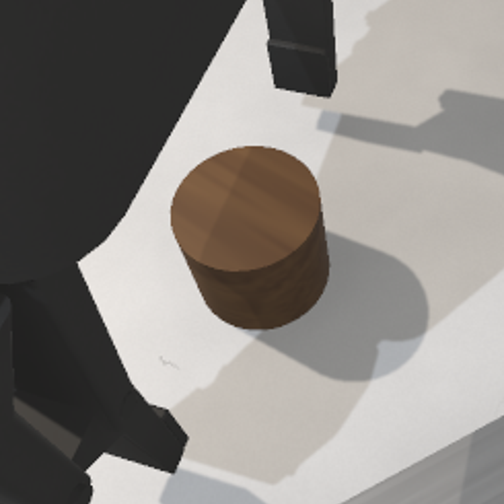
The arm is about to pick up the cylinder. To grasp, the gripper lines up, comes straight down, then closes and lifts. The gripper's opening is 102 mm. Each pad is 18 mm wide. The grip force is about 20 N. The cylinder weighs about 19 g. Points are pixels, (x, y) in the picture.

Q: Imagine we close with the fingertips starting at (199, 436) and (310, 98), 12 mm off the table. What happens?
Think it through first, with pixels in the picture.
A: Way in: clear.
The fingers overlap it by 20 mm from their tips.
Width at the pads: 35 mm
Once gripped, the pads press on it head-on.
Weight: about 19 g
Center of mass: (255, 239), 1 mm horizontally from the middle of where it's gripped
The pads can hold that.
Answer: It's held firmly, and lifts cleanly.
